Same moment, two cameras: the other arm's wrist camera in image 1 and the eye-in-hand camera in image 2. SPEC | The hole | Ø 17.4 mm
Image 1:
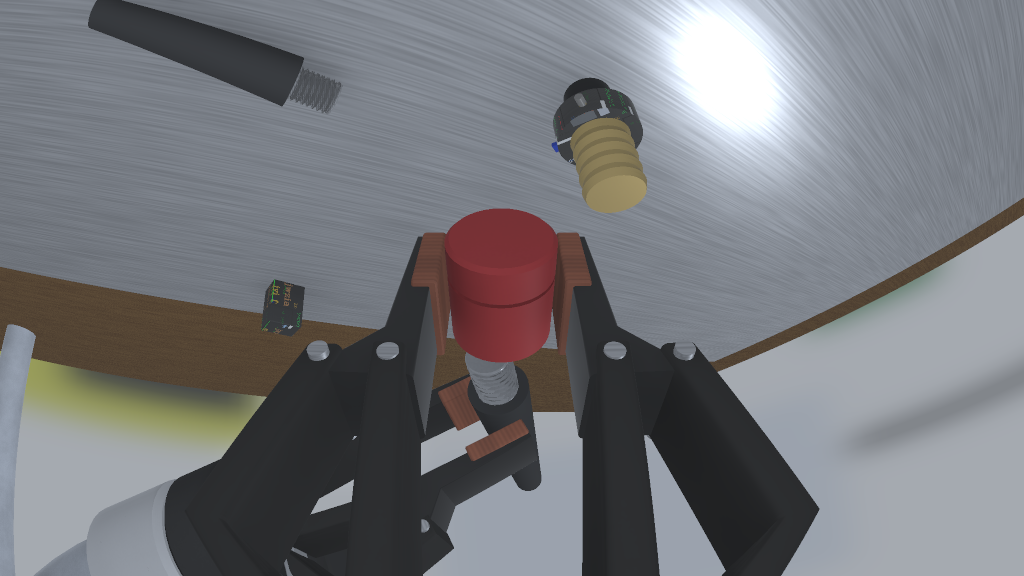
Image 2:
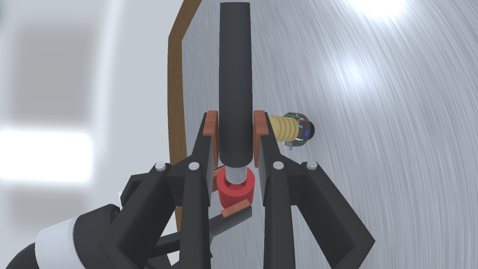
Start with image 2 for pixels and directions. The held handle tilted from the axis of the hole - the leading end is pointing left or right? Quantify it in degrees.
Left, 1 degree

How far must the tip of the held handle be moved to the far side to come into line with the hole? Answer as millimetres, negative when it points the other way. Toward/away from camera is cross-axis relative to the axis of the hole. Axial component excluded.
5

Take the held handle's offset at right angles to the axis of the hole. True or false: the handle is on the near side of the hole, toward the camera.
True

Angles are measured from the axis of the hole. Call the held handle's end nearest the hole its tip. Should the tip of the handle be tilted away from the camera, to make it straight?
Yes

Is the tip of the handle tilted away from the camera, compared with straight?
No
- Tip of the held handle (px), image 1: [487, 355]
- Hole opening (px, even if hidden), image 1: [501, 325]
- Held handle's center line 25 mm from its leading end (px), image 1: [499, 393]
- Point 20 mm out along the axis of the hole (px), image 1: [501, 365]
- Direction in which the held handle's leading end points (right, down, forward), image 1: [-0.15, -0.69, -0.71]
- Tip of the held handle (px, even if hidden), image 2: [236, 176]
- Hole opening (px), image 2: [235, 179]
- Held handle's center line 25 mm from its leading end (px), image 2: [236, 151]
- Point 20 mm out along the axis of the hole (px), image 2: [235, 165]
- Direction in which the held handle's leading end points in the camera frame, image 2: [0.00, 0.81, 0.59]
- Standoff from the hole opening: 12 mm
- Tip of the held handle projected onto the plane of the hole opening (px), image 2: [236, 184]
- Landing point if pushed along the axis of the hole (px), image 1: [486, 329]

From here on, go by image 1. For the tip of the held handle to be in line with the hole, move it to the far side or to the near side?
Far side

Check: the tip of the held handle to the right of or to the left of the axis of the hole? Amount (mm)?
Left, 5 mm

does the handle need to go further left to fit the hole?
no
